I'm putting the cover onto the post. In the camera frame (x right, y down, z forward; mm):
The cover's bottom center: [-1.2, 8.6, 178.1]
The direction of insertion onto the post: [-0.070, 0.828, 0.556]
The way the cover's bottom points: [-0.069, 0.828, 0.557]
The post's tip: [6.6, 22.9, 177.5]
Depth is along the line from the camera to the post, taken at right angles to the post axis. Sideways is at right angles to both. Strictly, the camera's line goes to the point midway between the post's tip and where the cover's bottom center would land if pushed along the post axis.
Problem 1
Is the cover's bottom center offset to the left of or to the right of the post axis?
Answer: left
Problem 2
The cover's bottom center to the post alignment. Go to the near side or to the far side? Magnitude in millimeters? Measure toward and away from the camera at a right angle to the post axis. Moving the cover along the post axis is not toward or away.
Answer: near side, 7.7 mm
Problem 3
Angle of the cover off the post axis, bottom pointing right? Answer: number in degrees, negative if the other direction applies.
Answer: 0
